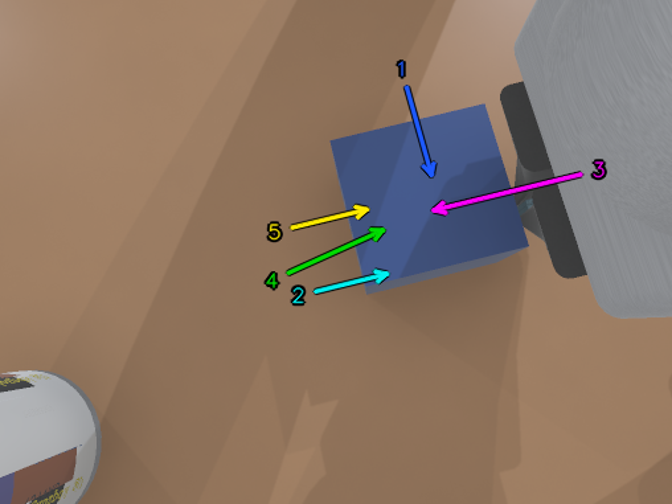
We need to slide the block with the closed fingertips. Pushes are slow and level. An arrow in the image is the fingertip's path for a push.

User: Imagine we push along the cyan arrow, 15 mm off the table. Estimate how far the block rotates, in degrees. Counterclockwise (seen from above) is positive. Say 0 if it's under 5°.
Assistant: 9
